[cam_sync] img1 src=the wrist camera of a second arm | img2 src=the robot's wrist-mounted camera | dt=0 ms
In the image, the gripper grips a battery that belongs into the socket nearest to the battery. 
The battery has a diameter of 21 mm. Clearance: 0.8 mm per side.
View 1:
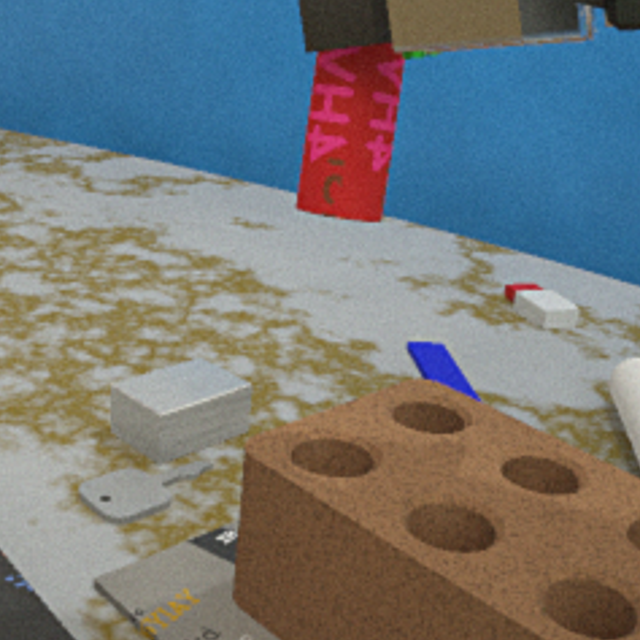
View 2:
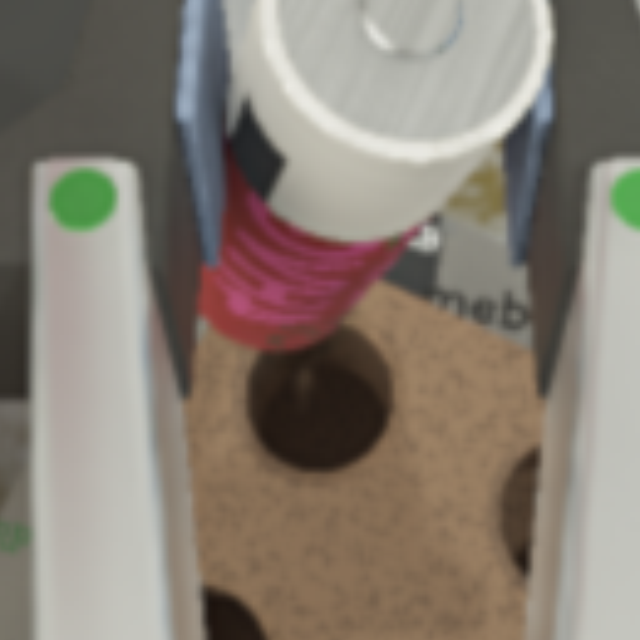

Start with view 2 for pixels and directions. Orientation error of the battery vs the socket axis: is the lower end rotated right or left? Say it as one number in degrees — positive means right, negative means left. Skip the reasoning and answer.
-11
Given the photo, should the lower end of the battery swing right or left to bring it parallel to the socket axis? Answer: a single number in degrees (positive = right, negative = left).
11
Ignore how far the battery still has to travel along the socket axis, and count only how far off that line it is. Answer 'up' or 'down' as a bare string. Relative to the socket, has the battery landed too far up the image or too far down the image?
up
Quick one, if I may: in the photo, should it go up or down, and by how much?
Down, 4.7 mm
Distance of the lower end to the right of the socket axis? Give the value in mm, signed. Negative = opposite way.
-3.4
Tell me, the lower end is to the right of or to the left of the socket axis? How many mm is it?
3.4 mm left
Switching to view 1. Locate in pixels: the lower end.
(338, 215)
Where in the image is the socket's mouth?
(333, 452)
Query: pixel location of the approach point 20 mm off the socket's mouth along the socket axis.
(341, 384)
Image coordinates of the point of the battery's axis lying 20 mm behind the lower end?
(350, 133)
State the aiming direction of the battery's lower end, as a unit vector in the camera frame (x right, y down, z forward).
[-0.13, 0.96, 0.25]
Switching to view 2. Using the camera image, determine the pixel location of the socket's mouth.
(319, 392)
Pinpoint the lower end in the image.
(273, 256)
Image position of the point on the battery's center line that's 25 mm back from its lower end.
(308, 193)
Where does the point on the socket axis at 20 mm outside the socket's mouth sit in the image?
(315, 369)
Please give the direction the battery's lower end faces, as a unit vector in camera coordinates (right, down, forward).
[-0.19, 0.42, 0.89]
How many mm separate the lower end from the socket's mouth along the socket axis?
65.0 mm
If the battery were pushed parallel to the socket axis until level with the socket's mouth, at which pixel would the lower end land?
(297, 360)
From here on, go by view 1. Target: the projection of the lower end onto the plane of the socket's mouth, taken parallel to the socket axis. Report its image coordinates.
(312, 453)
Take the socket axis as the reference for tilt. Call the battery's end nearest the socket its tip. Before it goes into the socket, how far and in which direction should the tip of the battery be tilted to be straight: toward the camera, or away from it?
11° away from the camera
